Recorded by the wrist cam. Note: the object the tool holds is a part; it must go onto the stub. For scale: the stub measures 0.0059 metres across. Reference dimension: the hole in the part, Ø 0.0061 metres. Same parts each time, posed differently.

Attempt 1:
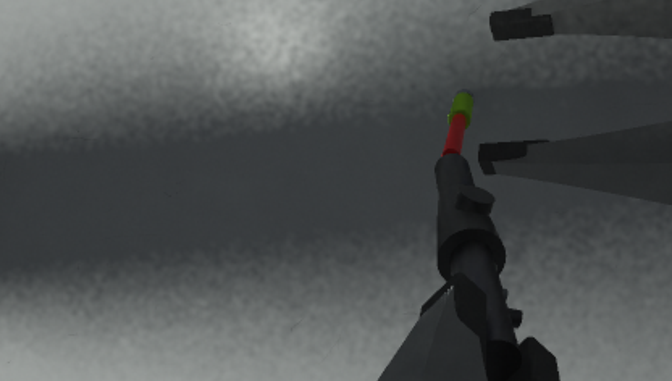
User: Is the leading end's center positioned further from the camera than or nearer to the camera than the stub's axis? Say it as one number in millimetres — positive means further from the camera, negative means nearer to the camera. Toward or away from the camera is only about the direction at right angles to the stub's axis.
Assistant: 0.2
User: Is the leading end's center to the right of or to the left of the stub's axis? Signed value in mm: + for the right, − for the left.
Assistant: 1.2
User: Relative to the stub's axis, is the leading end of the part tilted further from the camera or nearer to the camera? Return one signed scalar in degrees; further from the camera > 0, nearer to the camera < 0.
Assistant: -6
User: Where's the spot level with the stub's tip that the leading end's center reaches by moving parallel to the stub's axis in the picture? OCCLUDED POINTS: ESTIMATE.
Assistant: (454, 158)
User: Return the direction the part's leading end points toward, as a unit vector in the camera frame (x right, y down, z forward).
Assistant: [-0.14, -0.34, 0.93]

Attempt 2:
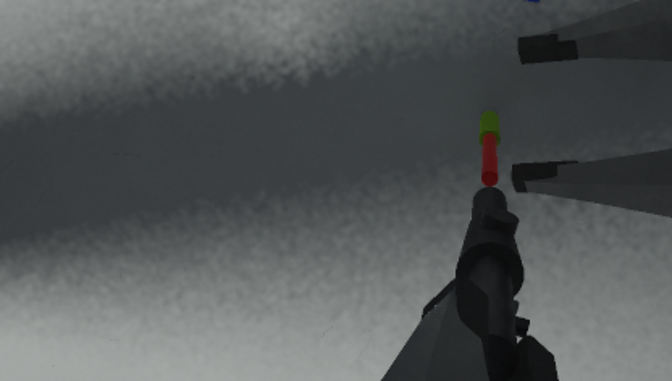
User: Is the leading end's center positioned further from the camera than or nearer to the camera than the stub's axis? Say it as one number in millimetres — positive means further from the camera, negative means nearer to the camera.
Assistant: 0.0
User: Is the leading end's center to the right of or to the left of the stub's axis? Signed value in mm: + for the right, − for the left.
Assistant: 0.0
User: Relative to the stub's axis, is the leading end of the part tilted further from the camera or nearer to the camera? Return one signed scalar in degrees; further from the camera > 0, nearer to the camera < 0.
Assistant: 0
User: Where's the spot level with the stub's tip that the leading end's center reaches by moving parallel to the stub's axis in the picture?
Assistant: (489, 179)
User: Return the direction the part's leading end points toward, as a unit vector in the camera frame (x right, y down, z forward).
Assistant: [0.00, -0.21, 0.98]

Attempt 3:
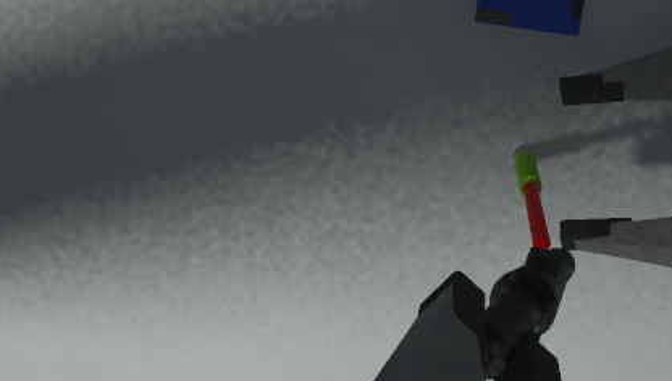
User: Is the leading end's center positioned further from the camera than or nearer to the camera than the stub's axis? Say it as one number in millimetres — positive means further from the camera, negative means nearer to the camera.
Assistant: 4.2
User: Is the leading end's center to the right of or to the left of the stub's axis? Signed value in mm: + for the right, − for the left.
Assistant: 3.7
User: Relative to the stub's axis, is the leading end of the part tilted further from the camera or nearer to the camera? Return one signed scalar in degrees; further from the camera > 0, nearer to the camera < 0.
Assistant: 16
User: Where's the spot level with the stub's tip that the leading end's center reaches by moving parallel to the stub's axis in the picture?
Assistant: (555, 254)
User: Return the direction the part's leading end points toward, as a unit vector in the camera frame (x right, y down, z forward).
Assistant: [0.26, 0.02, 0.96]

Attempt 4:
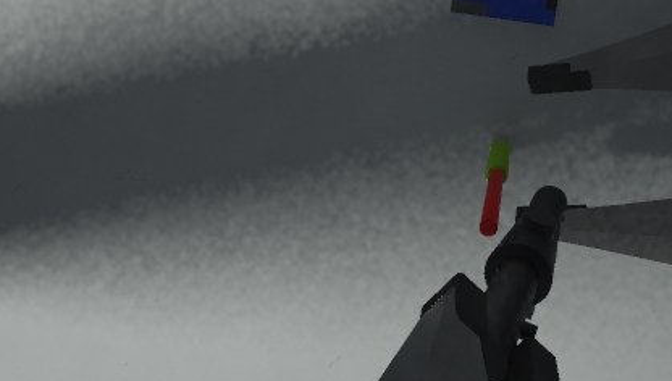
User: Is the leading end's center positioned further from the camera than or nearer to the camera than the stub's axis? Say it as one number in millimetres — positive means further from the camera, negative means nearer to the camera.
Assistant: -12.6
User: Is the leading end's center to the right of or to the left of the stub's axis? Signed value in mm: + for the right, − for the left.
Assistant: 19.1
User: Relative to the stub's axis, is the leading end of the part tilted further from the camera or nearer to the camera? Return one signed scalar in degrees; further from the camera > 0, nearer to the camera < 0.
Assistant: -1
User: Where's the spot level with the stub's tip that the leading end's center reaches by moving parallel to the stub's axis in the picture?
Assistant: (549, 193)
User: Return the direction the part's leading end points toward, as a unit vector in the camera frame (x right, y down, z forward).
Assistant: [0.23, -0.22, 0.95]

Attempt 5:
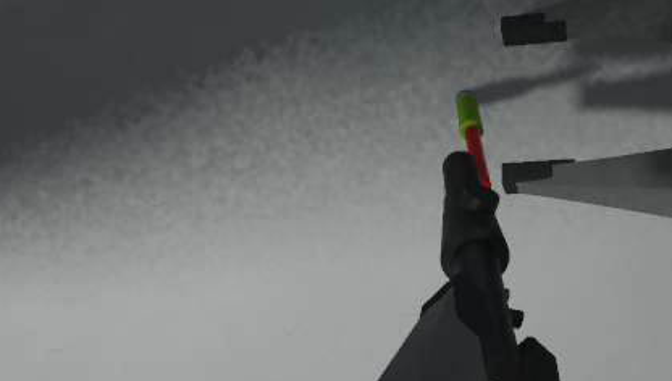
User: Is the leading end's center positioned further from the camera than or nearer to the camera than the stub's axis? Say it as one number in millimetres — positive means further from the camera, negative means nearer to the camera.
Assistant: -8.3
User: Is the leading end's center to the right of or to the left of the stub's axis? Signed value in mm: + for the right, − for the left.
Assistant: -5.8
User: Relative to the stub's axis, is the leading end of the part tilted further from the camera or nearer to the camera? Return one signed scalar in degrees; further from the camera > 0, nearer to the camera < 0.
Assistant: -5
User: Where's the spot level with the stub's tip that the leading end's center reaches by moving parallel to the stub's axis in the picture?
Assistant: (459, 165)
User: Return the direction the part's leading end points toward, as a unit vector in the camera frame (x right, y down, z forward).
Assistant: [-0.11, -0.35, 0.93]

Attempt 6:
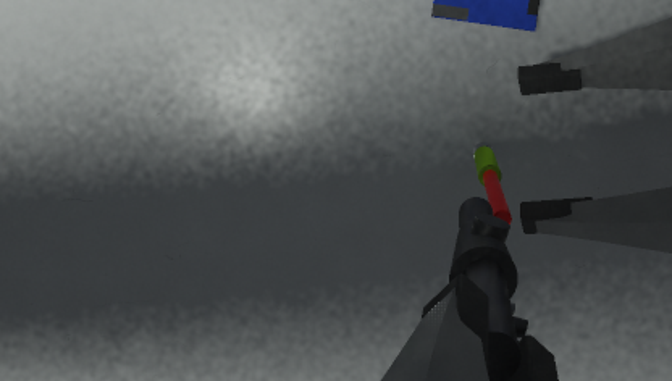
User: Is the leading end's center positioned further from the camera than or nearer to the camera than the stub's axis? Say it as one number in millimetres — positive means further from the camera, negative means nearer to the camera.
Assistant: -4.0
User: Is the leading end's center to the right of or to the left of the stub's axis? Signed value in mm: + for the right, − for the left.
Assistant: -7.6
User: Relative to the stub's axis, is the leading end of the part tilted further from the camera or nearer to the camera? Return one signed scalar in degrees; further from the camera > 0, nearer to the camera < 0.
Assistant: -1
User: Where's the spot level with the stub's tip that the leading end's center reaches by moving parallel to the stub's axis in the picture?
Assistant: (475, 213)
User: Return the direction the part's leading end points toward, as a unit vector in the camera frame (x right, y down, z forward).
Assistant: [-0.05, -0.17, 0.98]
